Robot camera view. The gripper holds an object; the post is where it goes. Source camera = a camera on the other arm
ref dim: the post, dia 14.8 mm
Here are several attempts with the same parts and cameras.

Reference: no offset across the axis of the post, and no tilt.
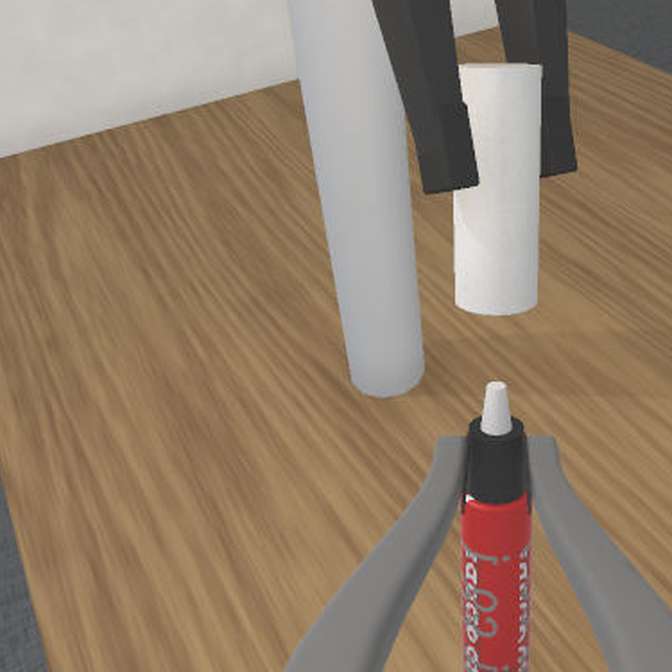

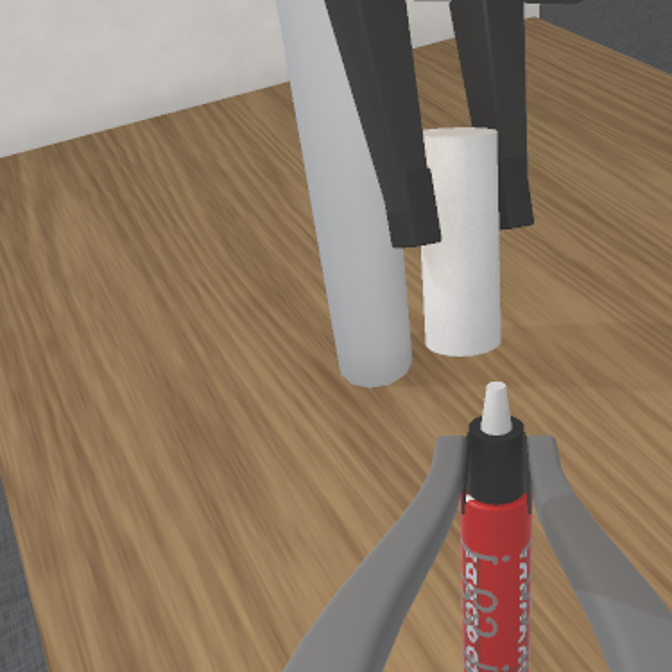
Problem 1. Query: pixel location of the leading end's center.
(463, 342)
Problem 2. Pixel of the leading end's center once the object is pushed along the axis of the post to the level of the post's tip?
(463, 364)

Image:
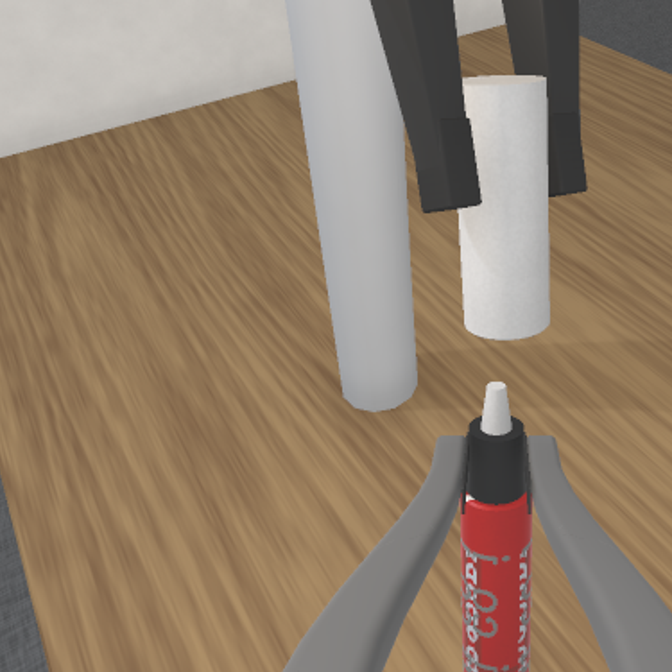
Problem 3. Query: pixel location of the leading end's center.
(507, 322)
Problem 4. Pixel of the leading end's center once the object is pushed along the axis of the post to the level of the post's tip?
(506, 400)

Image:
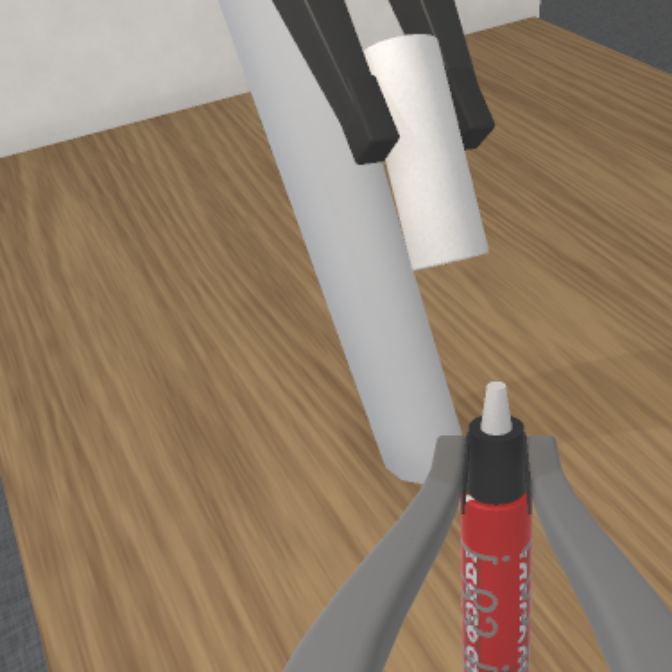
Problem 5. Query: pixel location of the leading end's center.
(451, 262)
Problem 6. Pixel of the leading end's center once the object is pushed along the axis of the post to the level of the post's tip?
(453, 366)

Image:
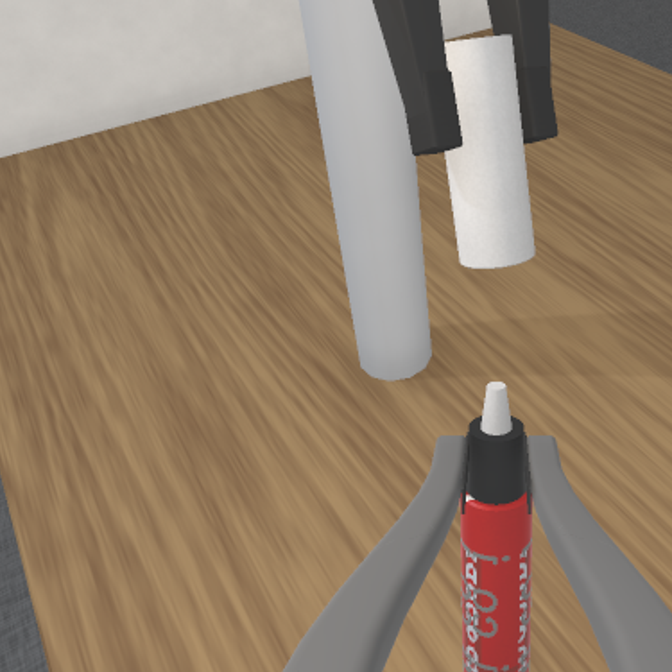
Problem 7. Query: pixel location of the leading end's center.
(497, 258)
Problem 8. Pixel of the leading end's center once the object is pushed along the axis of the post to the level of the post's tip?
(497, 355)

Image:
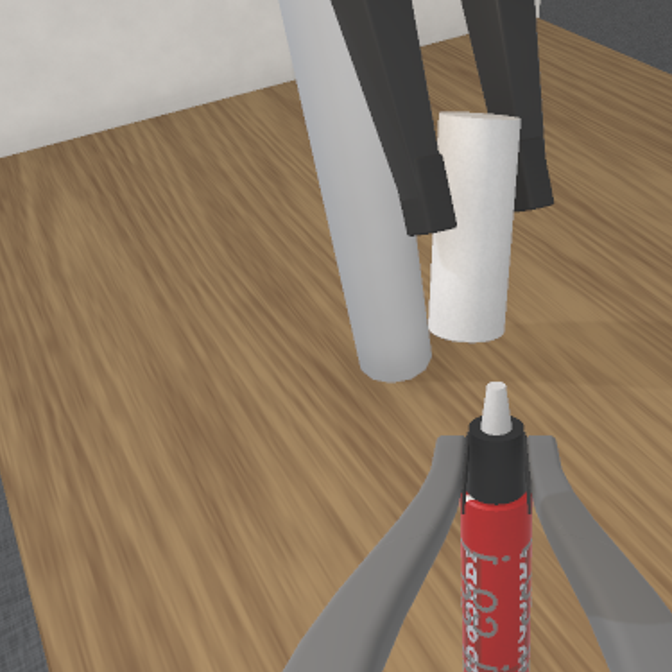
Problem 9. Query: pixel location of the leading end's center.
(466, 329)
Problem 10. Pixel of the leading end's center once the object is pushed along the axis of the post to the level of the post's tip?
(466, 365)

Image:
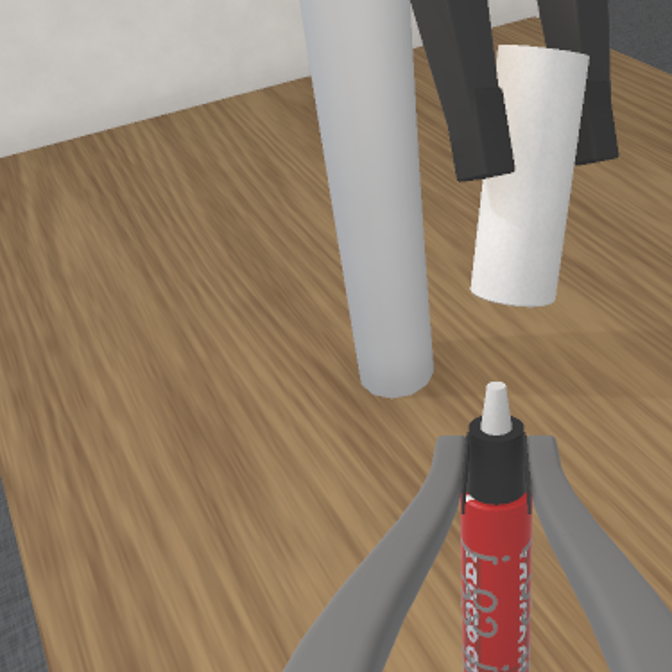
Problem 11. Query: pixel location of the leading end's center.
(512, 295)
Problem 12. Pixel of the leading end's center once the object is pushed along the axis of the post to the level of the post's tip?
(512, 396)

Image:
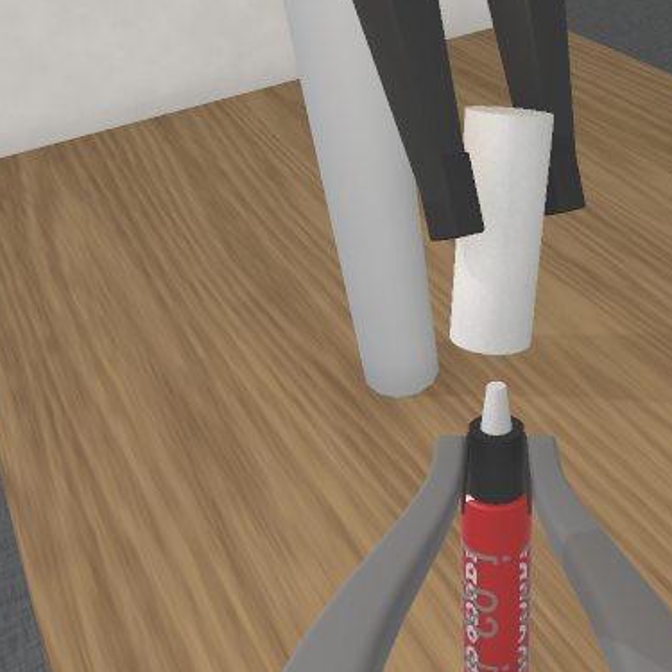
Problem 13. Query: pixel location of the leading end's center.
(490, 339)
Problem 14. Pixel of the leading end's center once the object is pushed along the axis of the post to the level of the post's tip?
(490, 387)
